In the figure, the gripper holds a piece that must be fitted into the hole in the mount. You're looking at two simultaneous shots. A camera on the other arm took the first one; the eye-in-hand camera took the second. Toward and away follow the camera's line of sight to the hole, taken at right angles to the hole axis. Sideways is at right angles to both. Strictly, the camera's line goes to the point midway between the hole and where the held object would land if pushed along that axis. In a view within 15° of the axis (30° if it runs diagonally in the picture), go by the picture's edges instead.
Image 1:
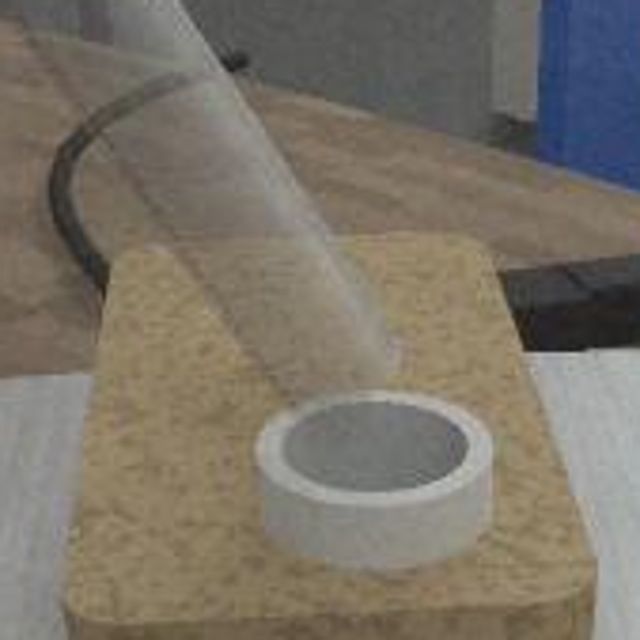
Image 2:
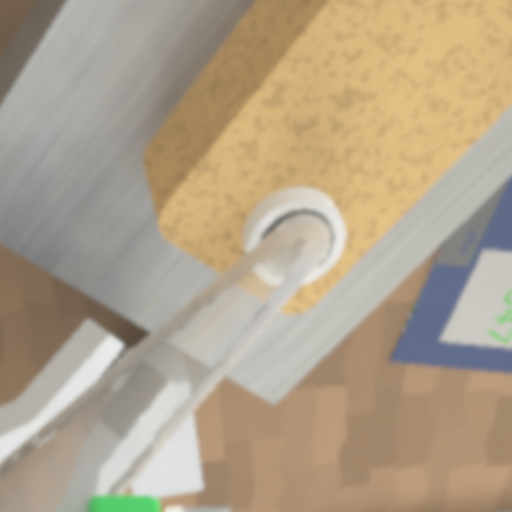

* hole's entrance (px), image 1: [374, 444]
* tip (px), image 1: [345, 378]
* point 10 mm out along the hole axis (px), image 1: [373, 333]
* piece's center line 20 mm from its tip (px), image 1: [213, 184]
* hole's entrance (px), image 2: [296, 244]
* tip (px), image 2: [302, 241]
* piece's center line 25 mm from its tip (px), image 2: [274, 269]
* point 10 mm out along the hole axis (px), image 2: [307, 268]
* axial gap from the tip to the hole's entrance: 5.0 mm
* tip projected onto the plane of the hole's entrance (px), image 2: [296, 230]
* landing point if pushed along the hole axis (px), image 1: [346, 432]
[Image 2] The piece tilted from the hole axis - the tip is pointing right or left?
right
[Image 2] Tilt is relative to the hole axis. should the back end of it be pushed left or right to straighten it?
right
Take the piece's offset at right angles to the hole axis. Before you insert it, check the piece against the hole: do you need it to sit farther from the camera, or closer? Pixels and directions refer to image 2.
Farther
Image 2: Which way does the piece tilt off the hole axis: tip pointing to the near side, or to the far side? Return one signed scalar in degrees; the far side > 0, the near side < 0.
+26.2
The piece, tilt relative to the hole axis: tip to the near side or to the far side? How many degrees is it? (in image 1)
4.6° to the far side
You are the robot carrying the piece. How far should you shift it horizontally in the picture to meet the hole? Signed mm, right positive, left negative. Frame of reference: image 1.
+2.3 mm
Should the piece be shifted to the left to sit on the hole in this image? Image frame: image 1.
No
